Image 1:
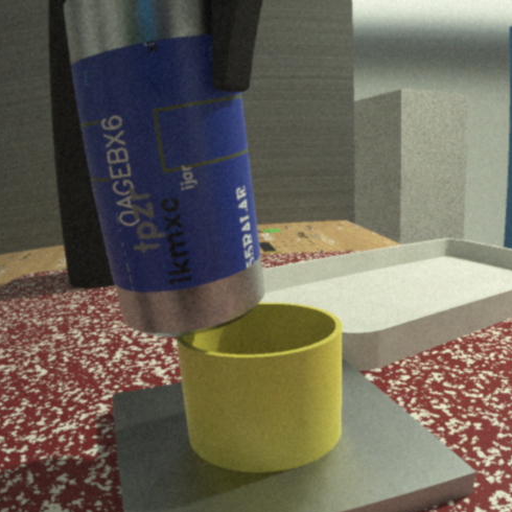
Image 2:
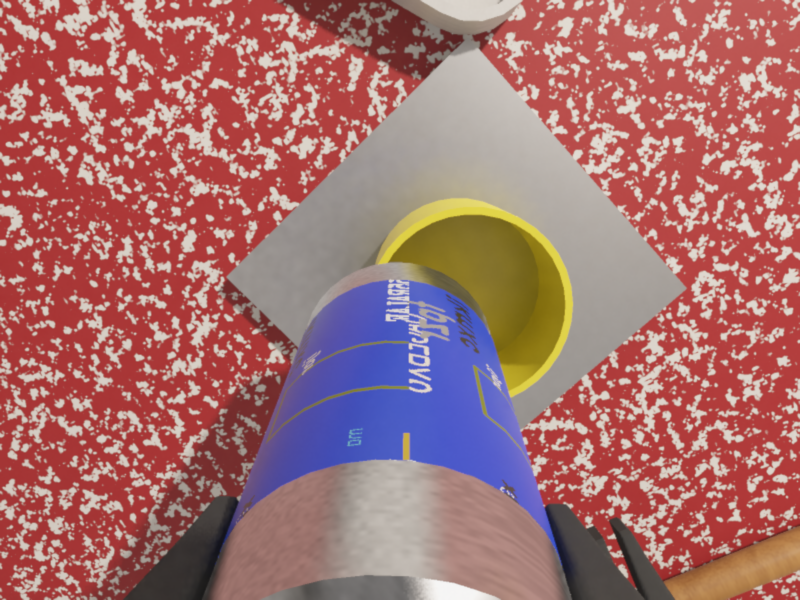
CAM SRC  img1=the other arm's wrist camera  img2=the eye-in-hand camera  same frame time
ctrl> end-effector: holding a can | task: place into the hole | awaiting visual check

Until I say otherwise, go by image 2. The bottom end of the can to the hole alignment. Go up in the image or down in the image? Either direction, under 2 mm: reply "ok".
Up

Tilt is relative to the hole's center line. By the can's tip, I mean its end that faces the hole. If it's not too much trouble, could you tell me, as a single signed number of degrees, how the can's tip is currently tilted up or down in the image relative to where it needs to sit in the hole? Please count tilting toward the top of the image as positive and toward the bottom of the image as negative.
+8.3°

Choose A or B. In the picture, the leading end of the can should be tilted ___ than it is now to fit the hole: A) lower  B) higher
A
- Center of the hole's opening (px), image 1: [258, 325]
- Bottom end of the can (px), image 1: [194, 306]
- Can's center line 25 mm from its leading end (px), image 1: [178, 217]
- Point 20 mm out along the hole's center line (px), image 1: [255, 252]
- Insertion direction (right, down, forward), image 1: [0.02, 0.91, 0.42]
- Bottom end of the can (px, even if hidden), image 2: [397, 347]
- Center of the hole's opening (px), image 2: [469, 310]
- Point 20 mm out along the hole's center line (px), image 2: [481, 334]
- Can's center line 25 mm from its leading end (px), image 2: [395, 408]
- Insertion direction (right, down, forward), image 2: [0.00, -0.21, 0.98]
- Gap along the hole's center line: 6.1 mm
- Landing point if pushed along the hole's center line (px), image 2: [398, 339]
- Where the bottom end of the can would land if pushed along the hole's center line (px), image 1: [196, 327]
